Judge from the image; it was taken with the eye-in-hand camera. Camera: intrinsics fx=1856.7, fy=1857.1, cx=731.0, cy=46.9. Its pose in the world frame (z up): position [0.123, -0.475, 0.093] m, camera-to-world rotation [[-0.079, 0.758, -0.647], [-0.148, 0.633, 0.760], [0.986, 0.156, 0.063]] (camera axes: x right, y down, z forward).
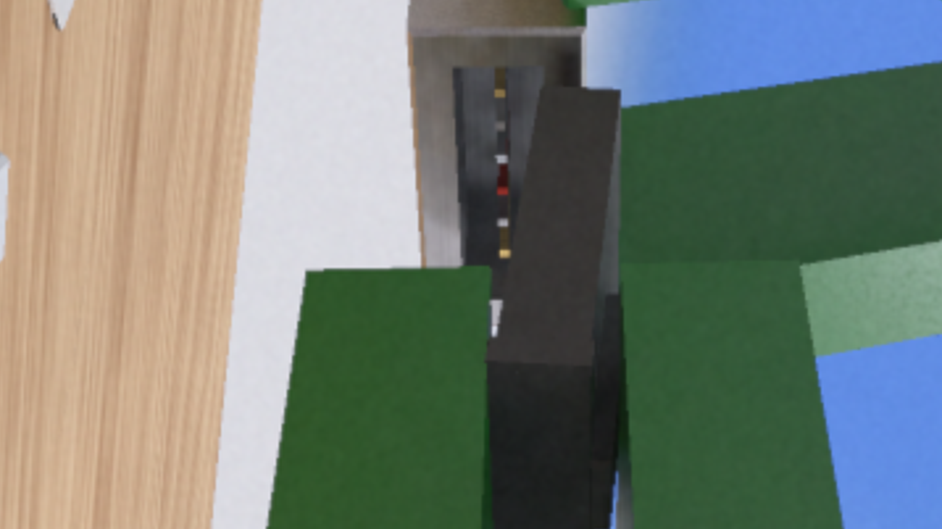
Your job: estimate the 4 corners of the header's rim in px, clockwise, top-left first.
[452, 67], [543, 66], [546, 299], [463, 301]
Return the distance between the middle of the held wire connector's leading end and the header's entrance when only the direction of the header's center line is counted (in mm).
1.9 mm
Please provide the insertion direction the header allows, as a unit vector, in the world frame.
[-0.96, 0.27, -0.12]
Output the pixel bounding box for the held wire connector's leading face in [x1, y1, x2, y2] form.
[541, 82, 621, 311]
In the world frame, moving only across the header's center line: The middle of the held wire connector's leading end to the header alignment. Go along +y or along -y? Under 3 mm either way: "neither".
neither
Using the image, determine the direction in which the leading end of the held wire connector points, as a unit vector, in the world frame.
[-0.97, 0.25, -0.02]
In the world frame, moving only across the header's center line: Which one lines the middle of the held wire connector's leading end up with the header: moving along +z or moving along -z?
-z
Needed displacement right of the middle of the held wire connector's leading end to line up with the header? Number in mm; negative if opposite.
-5.7
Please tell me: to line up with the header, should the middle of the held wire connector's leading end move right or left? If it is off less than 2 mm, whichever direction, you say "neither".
left
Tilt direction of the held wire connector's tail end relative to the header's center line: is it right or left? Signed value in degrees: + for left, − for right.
6.1
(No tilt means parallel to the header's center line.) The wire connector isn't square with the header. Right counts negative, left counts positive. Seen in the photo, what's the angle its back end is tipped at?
6.1°
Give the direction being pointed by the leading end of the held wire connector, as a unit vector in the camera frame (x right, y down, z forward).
[0.02, -0.58, 0.82]
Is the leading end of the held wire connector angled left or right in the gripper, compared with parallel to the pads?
right
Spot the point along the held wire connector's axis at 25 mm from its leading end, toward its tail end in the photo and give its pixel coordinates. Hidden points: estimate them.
[544, 468]
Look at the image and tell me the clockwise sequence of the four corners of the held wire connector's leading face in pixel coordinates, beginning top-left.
[541, 82], [621, 86], [617, 311], [544, 307]
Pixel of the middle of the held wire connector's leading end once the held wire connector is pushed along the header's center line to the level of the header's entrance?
[580, 185]
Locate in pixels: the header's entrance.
[501, 188]
